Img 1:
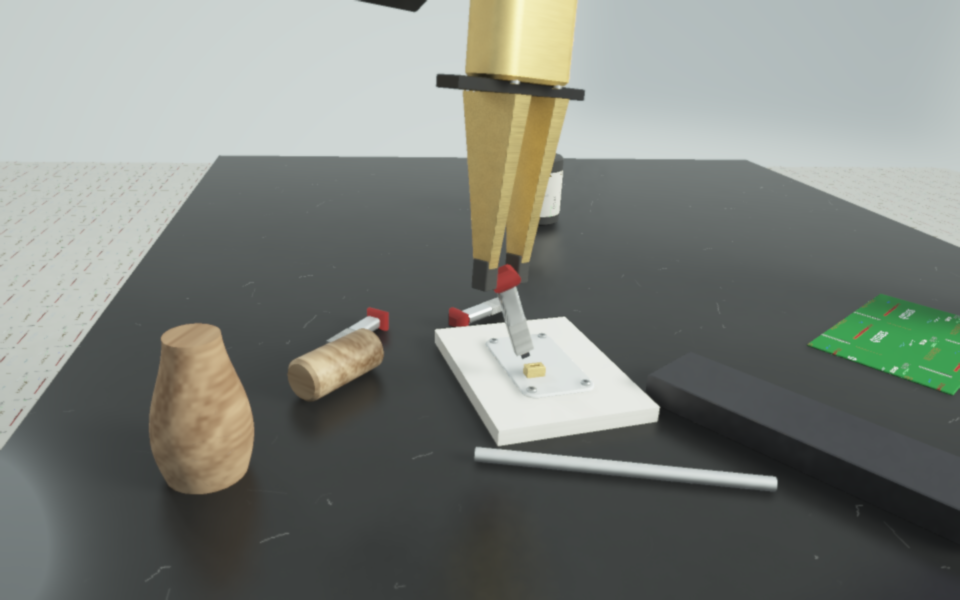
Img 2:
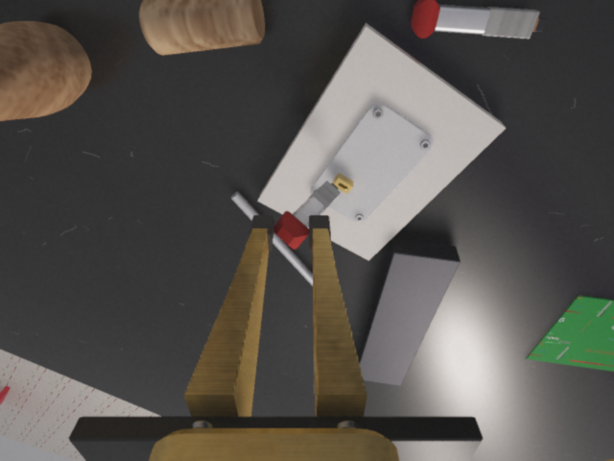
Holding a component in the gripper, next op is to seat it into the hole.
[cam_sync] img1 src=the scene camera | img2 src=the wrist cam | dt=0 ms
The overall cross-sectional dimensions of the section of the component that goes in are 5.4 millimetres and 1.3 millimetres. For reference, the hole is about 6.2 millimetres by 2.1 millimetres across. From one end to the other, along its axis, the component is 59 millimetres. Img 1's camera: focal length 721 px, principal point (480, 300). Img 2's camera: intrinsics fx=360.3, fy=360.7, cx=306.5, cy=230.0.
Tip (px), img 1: (526, 357)
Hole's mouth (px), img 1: (534, 365)
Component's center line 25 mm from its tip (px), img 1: (515, 322)
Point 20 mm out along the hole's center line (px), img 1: (537, 332)
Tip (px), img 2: (334, 186)
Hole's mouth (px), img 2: (342, 186)
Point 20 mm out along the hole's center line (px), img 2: (341, 205)
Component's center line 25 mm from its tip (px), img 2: (316, 204)
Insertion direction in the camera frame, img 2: [0.12, -0.63, 0.77]
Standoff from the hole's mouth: 5.4 mm
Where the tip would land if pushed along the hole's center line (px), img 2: (335, 181)
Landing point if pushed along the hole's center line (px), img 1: (525, 365)

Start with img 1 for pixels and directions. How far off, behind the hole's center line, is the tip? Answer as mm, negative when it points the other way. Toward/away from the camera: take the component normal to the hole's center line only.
-1.9

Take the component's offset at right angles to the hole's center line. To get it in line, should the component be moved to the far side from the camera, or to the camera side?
To the far side from the camera, 1.9 mm.

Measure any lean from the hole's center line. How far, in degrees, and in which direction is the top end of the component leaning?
16° to the left

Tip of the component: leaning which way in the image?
Right

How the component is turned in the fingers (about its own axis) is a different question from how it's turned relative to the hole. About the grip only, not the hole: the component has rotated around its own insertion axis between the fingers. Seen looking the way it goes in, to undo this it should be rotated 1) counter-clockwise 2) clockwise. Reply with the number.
1

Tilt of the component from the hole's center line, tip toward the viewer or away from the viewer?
Away

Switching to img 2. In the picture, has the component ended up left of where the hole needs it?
Yes
